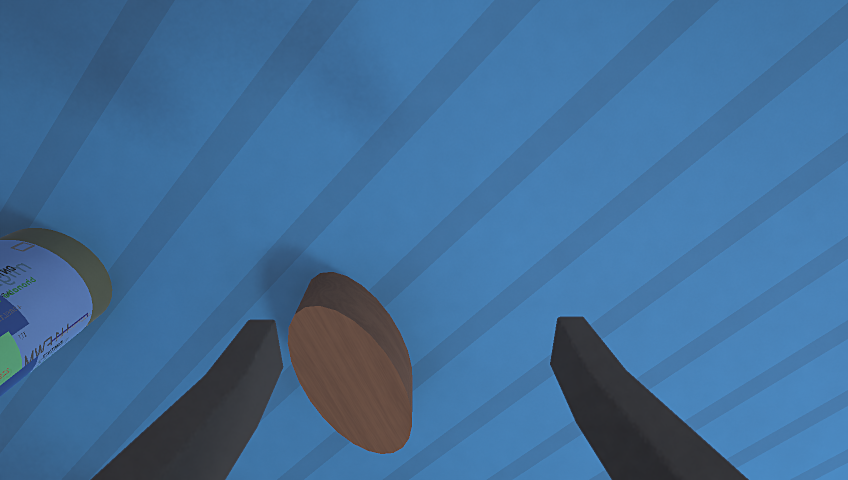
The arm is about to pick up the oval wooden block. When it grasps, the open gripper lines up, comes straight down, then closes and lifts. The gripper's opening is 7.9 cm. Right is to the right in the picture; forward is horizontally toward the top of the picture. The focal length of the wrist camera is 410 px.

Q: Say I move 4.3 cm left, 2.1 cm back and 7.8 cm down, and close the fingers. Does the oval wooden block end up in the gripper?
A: No

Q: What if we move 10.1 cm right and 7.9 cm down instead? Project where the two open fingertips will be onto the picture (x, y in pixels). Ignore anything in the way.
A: [549, 234] and [716, 233]

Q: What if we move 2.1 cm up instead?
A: [253, 399] and [579, 395]
